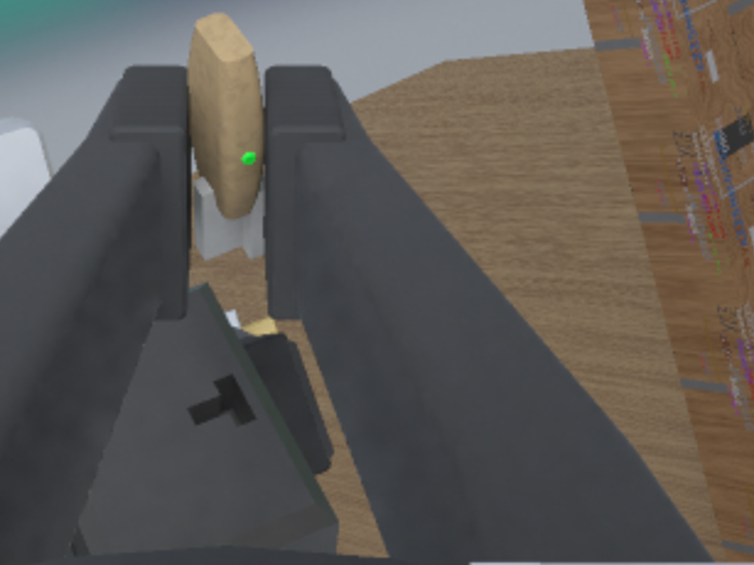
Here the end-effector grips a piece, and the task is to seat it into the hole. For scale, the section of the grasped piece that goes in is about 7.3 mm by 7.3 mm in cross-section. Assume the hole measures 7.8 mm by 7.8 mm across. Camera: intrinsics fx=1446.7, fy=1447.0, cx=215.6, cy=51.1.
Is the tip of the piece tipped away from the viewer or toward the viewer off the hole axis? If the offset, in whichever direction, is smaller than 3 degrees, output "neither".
neither
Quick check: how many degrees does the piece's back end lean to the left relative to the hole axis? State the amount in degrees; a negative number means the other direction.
+1
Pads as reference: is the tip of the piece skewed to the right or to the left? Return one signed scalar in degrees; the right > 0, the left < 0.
+1
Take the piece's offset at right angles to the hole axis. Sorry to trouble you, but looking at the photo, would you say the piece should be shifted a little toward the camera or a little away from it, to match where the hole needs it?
away
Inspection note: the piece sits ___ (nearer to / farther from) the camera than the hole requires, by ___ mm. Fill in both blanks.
Nearer to, 1.6 mm
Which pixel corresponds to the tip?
(227, 242)
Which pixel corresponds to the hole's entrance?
(218, 406)
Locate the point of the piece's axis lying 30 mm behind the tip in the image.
(224, 56)
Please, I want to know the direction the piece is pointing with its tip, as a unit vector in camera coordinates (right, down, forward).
[0.02, 0.72, 0.69]
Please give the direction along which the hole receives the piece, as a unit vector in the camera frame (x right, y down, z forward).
[0.00, 0.73, 0.69]
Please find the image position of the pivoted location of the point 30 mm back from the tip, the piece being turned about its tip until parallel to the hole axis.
(229, 55)
